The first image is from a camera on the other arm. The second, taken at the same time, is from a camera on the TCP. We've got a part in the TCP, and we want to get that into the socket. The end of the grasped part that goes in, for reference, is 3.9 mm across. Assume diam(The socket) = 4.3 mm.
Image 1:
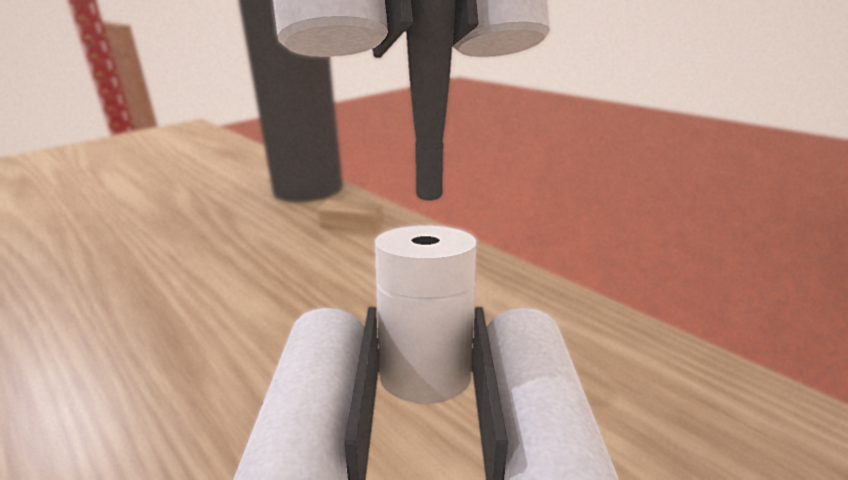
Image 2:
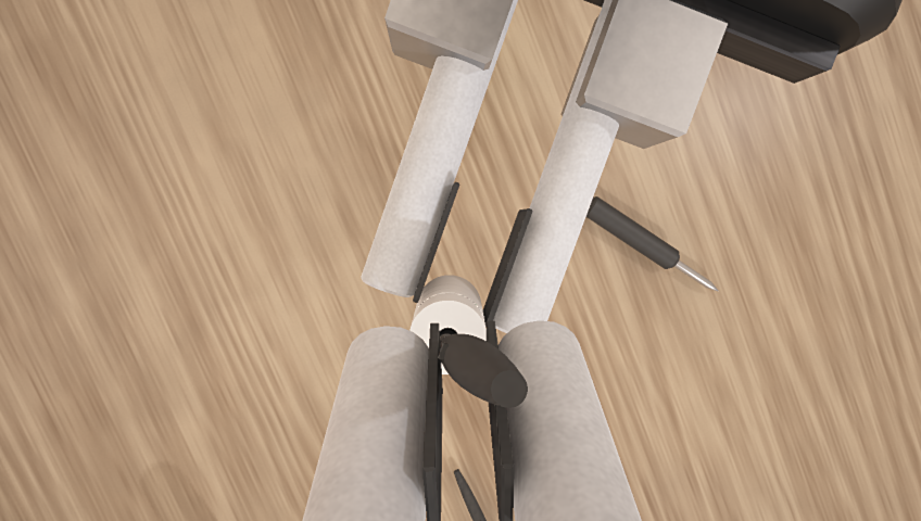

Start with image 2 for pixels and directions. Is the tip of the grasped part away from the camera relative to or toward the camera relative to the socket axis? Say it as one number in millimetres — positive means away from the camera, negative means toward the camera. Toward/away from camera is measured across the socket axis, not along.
-1.2
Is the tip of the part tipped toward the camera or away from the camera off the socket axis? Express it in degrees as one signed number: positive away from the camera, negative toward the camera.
16
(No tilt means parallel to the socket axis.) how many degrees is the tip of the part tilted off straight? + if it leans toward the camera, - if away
-16°
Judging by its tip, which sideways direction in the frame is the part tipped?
Left
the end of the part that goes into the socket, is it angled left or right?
left
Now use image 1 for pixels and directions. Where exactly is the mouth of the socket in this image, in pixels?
(425, 240)
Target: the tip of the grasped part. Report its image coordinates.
(429, 194)
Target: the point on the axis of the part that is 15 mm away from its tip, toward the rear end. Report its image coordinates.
(429, 90)
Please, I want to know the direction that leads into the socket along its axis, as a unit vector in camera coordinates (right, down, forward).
[0.00, 0.94, 0.33]
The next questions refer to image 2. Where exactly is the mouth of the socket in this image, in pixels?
(447, 338)
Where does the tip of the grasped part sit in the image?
(446, 344)
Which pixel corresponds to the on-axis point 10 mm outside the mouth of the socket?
(447, 356)
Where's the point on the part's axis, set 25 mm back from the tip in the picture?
(461, 355)
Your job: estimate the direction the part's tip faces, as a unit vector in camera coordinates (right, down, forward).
[-0.11, 0.08, 0.99]
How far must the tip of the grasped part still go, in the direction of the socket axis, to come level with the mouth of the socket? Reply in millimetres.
7.3 mm
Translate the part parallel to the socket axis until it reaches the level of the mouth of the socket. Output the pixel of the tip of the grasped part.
(447, 332)
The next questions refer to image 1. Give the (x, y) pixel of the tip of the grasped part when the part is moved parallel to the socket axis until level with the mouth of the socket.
(429, 242)
